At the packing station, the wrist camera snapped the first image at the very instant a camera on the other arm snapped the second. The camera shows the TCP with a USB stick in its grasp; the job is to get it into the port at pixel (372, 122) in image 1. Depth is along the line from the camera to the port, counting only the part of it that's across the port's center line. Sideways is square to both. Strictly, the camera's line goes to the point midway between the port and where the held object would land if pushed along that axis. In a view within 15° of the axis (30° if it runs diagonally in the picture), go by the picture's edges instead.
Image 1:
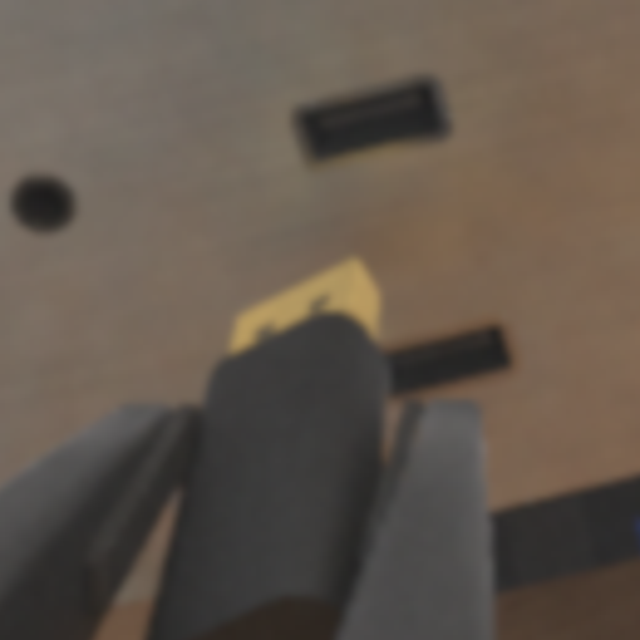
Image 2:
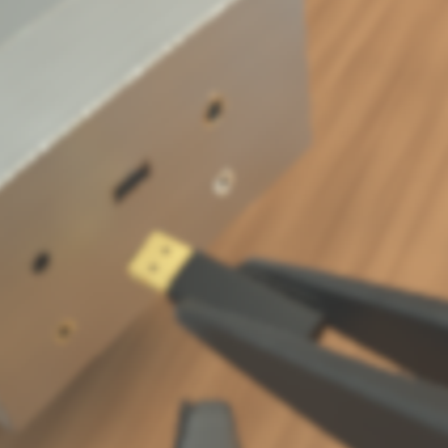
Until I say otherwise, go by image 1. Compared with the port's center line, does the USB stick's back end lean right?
Yes
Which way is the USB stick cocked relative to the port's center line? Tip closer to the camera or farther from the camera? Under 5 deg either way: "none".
none
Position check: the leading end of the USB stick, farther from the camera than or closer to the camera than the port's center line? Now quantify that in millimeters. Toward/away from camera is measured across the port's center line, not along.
Farther, 15.2 mm
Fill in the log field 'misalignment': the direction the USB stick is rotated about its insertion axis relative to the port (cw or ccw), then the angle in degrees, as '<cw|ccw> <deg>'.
ccw 12
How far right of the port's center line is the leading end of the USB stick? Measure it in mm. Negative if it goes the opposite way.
-0.4
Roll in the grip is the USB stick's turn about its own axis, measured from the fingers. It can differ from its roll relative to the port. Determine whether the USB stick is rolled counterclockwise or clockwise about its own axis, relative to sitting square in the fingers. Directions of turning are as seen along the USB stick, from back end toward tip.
Counterclockwise
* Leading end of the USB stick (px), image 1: (309, 305)
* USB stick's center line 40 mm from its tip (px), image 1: (266, 596)
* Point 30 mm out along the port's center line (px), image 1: (330, 256)
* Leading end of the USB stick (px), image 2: (143, 254)
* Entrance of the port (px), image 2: (132, 182)
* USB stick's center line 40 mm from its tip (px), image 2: (281, 327)
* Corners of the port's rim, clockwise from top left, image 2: (112, 190), (147, 159), (150, 174), (116, 205)
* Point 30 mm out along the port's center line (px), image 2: (227, 233)
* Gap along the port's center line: 8.8 mm
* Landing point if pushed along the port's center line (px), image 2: (117, 238)
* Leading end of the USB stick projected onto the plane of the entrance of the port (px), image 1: (322, 263)
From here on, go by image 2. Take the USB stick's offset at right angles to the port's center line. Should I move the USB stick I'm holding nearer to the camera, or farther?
I should move it nearer.
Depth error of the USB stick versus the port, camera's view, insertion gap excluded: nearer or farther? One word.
farther
